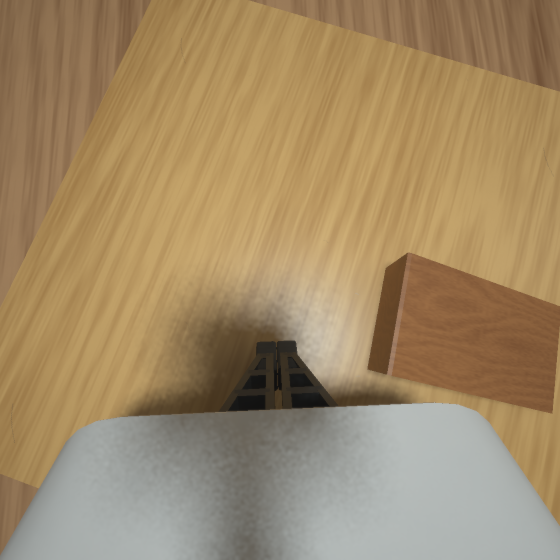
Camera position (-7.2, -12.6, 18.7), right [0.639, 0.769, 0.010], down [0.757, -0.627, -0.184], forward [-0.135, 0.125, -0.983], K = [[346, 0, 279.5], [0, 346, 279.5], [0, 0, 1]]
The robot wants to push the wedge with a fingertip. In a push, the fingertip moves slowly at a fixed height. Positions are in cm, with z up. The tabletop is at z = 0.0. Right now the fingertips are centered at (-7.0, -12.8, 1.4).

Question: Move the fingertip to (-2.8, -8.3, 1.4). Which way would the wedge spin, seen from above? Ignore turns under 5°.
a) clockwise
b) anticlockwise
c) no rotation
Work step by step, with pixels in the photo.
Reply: The push goes from (276, 351) to (401, 358).
In the photo, it goes mostly right.
The center of mass is at (449, 331).
The push's line passes below the center of mass.
Pushing right, below the center of mass, turns it counterclockwise.
Answer: b

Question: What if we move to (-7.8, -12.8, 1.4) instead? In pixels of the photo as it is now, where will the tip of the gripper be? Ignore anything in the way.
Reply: (266, 338)

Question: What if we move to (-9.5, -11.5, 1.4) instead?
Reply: (264, 296)
